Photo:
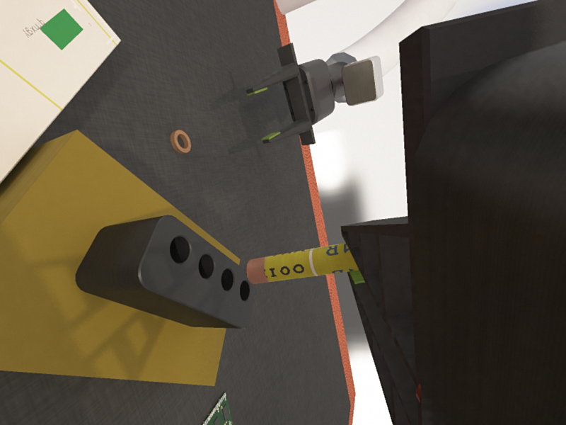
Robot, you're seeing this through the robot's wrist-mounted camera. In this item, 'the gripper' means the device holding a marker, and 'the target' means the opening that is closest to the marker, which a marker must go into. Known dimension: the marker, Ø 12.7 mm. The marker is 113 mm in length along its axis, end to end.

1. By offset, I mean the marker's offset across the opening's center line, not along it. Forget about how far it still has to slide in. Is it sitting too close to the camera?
No
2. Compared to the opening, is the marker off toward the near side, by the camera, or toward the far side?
Toward the far side, 2.7 mm.
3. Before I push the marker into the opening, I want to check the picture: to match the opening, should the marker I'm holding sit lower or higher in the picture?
higher
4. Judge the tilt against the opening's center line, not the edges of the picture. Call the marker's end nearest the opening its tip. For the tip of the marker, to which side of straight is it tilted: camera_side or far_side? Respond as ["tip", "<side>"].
["tip", "far_side"]
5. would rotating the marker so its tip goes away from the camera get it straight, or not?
no
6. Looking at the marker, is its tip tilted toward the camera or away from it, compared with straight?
away
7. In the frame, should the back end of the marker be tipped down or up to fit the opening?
down
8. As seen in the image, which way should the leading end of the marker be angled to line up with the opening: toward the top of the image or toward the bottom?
top
